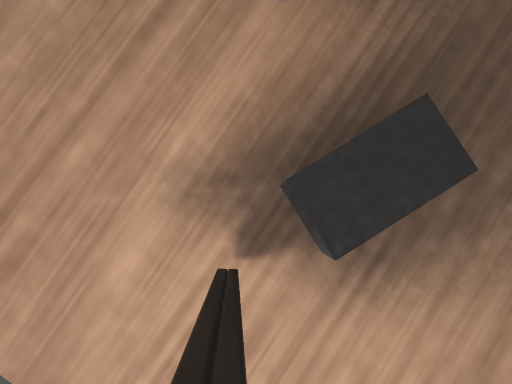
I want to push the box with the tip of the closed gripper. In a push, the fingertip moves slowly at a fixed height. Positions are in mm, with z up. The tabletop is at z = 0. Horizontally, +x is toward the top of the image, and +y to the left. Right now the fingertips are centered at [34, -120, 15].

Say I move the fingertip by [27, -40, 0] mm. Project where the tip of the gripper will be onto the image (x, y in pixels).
[326, 209]

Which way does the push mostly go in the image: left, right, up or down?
right

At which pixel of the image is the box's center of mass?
[370, 178]

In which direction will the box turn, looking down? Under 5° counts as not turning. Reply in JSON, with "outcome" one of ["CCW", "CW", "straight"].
{"outcome": "straight"}
